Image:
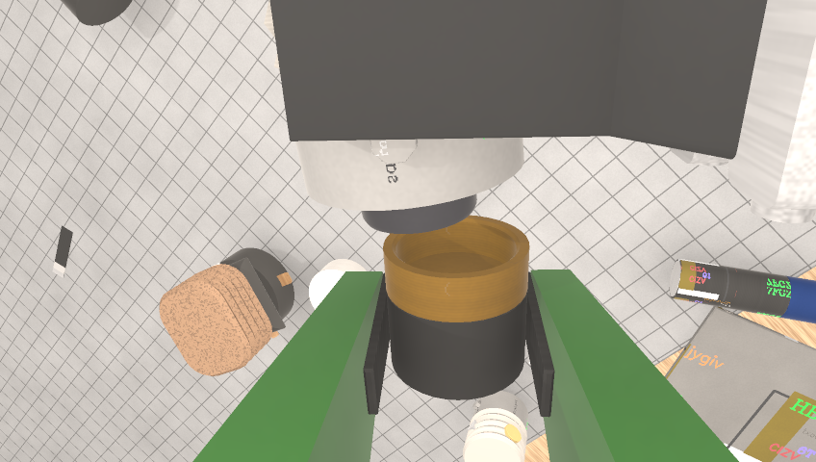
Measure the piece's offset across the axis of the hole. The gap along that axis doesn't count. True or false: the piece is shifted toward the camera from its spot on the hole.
True
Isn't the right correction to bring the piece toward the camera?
No
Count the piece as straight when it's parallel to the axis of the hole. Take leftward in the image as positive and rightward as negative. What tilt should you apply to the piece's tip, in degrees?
5°
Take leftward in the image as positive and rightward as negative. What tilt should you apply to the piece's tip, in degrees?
5°
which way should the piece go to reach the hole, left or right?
right
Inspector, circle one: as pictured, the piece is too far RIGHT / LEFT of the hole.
Left
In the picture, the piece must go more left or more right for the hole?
More right
